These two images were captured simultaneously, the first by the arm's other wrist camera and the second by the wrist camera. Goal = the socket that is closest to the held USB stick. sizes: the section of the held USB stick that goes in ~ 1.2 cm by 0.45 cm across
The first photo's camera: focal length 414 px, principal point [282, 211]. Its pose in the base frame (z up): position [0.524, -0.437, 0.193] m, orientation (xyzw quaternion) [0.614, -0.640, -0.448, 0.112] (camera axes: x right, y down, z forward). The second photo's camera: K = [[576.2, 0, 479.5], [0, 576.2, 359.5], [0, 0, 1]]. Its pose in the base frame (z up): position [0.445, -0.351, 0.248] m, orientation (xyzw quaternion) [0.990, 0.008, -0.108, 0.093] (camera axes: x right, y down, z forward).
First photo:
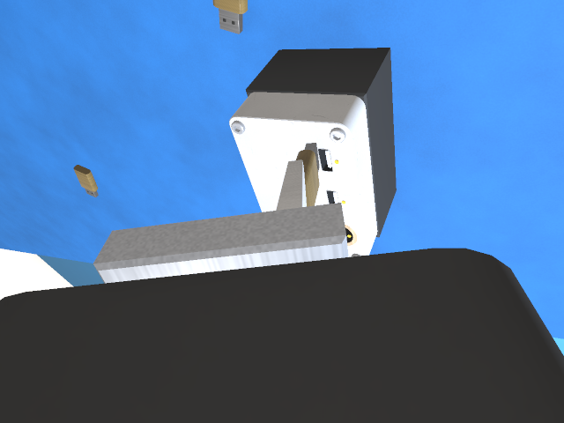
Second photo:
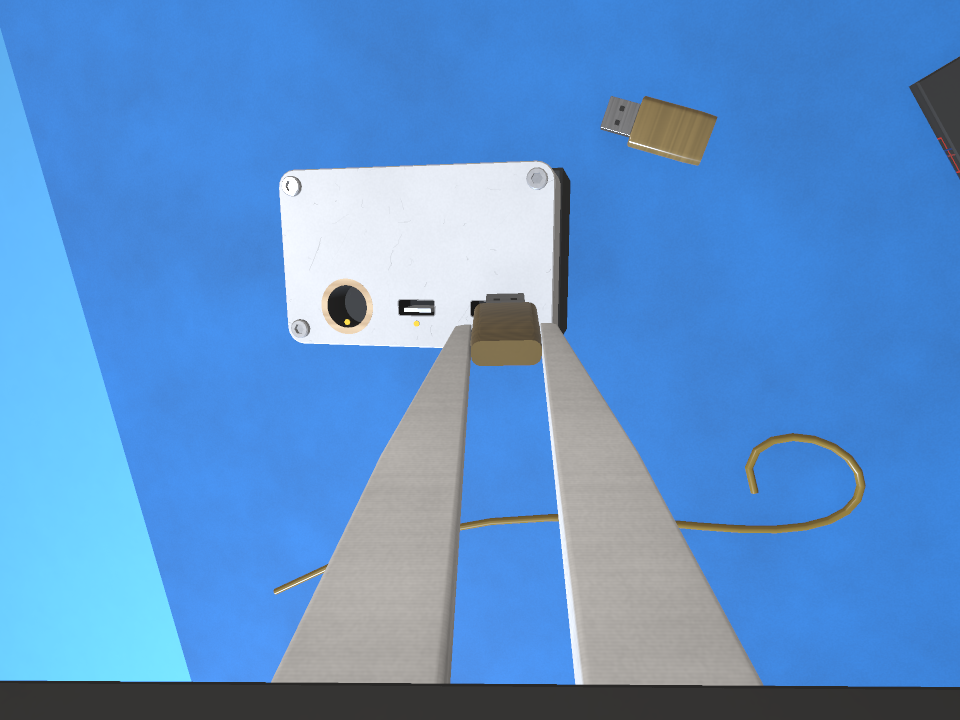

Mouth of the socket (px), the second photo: [489, 309]
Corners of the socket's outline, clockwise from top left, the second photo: [471, 301], [508, 301], [508, 317], [471, 316]
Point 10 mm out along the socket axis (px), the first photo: [317, 175]
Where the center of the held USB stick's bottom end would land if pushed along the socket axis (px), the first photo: [316, 149]
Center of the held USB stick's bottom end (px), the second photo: [505, 300]
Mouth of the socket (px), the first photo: [325, 160]
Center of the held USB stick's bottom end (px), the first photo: [313, 155]
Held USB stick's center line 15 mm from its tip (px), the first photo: [307, 173]
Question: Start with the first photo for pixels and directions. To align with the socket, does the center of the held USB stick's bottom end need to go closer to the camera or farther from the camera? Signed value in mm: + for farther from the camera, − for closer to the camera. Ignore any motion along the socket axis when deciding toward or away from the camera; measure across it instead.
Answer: 3.3
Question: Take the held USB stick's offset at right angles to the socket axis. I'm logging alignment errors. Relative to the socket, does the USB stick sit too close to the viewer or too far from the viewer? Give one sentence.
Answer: It sits too close to the viewer.
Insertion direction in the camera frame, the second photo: [0.22, -0.18, 0.96]
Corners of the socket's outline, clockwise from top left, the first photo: [317, 148], [328, 149], [332, 171], [322, 170]
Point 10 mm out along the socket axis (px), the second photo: [483, 312]
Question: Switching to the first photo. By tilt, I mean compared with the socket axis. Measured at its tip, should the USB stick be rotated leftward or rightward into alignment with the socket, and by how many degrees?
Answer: Rightward, 7°
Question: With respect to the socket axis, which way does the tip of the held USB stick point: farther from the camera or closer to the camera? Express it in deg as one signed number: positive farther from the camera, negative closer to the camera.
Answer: 17
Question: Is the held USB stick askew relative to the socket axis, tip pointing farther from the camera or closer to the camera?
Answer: Farther
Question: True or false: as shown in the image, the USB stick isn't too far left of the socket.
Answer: False
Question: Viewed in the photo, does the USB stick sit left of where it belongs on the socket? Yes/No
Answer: Yes
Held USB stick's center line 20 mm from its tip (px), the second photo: [505, 323]
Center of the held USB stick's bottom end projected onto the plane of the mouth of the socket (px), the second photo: [507, 298]
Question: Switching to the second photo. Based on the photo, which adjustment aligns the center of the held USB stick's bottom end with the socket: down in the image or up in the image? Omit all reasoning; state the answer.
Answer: Down
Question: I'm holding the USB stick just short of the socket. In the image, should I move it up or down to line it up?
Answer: down
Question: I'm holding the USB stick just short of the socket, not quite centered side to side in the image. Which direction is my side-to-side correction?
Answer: Leftward.
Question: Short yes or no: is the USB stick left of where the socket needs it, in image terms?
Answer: No
